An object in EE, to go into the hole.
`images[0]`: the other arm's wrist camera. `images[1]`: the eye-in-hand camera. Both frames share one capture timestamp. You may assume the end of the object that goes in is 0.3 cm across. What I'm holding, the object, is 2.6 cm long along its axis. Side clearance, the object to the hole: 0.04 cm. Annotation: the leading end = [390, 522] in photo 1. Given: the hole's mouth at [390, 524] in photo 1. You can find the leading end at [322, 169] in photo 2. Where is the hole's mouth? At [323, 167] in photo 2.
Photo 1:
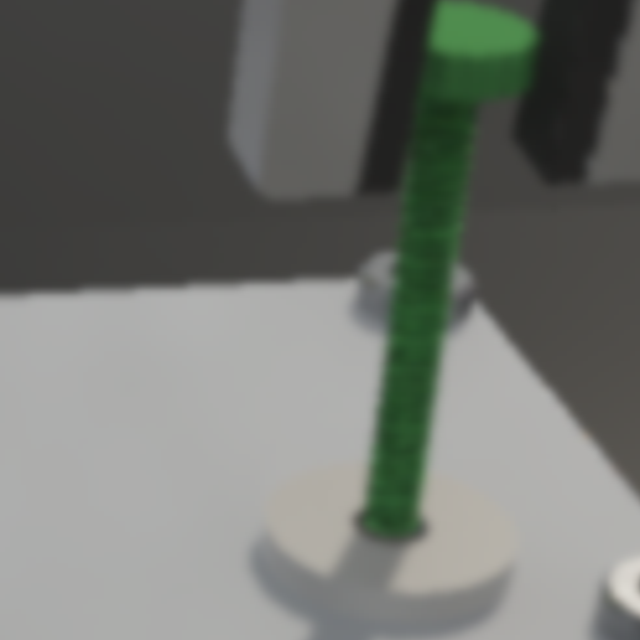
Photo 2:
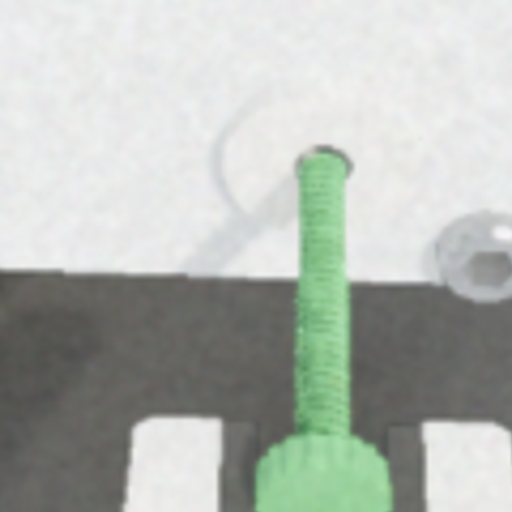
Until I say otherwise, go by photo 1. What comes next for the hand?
It's lined up and straight, so push it straight in.
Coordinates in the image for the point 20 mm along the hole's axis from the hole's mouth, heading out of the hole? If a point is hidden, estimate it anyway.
[441, 155]
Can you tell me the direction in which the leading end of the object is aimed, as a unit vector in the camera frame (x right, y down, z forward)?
[-0.07, 0.88, 0.46]
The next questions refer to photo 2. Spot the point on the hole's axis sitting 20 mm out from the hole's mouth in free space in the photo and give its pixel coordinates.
[323, 415]
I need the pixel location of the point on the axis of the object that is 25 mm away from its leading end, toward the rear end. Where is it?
[322, 491]
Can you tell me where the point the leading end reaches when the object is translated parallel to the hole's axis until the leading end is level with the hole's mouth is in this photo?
[322, 167]
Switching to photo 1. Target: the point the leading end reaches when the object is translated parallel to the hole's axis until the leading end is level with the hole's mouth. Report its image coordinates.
[389, 525]
